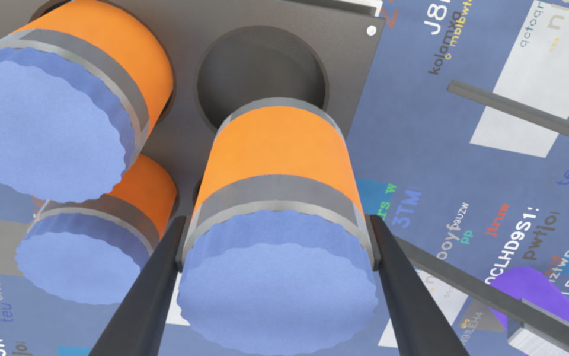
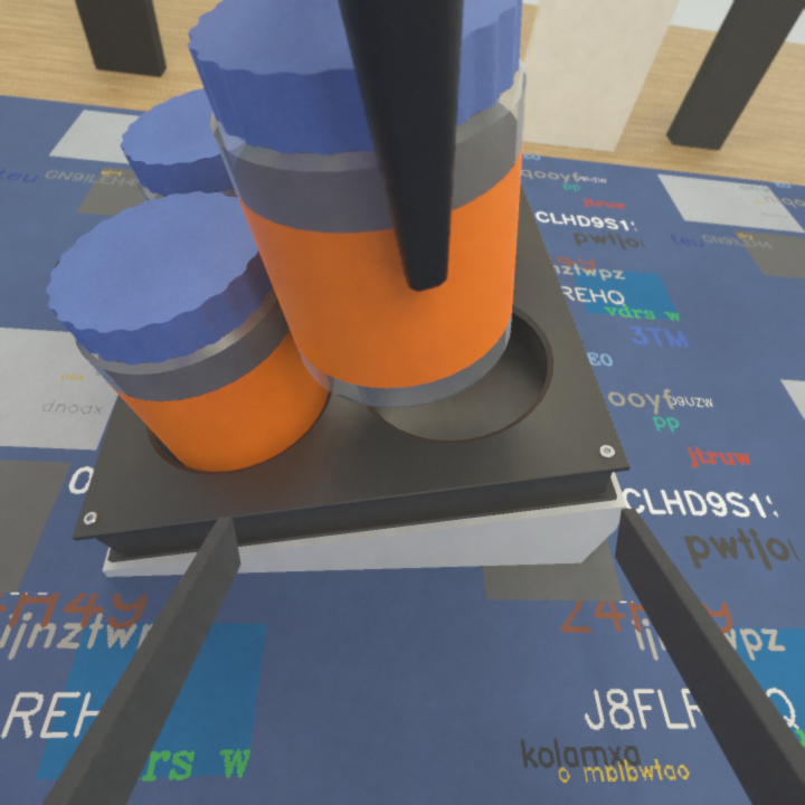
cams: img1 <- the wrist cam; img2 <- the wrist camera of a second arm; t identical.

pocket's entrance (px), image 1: [261, 96]
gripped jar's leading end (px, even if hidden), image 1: [279, 156]
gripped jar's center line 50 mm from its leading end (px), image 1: [278, 233]
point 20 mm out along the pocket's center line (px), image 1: [260, 115]
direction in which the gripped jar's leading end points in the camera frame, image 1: [0.00, -0.62, 0.78]
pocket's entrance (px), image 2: [452, 360]
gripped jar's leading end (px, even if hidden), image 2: [403, 328]
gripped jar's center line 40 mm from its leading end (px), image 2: [384, 208]
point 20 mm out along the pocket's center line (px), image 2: [448, 320]
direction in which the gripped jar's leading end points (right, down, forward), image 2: [0.11, 0.60, 0.79]
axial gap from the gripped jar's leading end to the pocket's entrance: 30.5 mm
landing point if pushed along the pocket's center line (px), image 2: [415, 390]
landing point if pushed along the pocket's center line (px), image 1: [279, 123]
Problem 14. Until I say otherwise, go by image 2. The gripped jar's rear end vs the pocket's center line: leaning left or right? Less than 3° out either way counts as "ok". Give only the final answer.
ok
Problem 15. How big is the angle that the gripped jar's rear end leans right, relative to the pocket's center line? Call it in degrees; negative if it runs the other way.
1
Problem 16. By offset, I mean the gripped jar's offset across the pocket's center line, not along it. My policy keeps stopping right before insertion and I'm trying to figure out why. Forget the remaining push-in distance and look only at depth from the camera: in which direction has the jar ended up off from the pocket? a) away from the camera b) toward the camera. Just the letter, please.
b
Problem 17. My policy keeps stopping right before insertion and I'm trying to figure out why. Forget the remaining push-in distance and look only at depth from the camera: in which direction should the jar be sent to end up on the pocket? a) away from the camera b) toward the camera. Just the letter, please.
a
